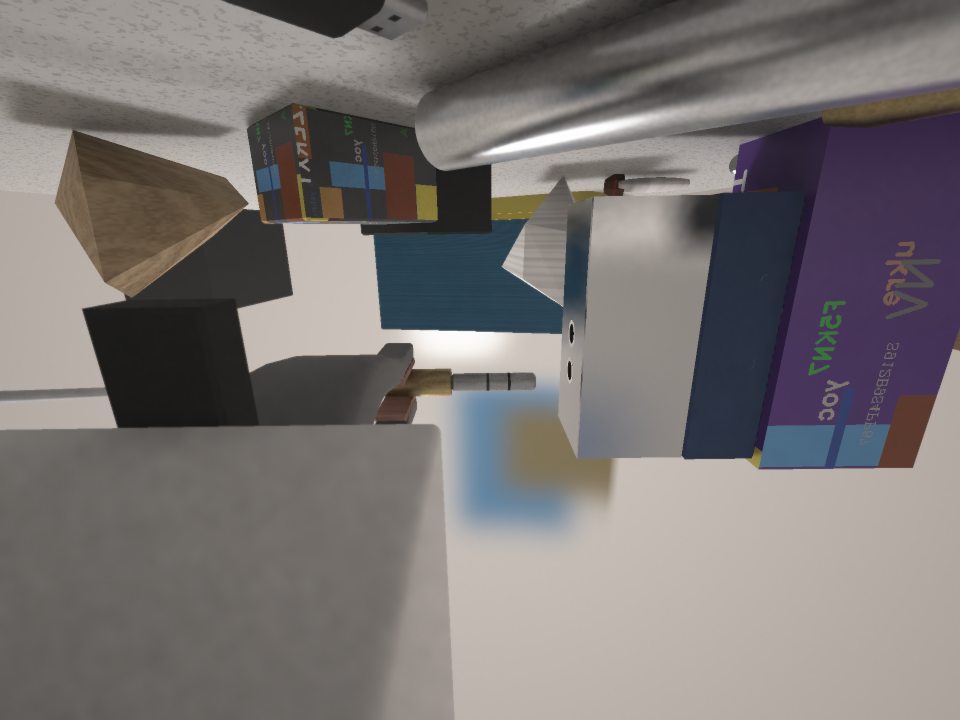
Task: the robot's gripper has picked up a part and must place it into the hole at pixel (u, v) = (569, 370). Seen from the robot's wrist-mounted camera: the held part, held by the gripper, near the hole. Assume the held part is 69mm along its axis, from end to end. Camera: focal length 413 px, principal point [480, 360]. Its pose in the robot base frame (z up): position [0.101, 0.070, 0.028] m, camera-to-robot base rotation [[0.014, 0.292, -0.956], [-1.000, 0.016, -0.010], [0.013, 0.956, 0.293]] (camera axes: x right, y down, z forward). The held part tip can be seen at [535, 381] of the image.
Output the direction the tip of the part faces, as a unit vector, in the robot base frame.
[0.01, -1.00, 0.00]
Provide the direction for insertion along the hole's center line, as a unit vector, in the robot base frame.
[0.01, -1.00, 0.00]
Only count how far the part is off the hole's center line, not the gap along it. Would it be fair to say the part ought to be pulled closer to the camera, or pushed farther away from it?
pulled
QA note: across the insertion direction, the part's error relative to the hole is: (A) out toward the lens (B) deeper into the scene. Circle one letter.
B
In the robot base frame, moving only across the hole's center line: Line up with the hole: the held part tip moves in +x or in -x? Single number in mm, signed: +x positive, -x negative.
2.6
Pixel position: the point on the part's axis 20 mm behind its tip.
[479, 381]
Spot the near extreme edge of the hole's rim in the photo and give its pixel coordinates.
[571, 370]
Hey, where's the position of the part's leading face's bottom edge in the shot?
[535, 387]
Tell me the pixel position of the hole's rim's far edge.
[567, 370]
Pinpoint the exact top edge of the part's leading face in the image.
[535, 375]
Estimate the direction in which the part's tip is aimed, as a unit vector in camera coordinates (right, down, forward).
[1.00, -0.01, 0.00]
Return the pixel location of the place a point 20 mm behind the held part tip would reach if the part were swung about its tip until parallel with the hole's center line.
[479, 382]
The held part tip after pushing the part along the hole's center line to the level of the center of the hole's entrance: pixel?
[567, 381]
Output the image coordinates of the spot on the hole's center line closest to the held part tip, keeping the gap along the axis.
[536, 370]
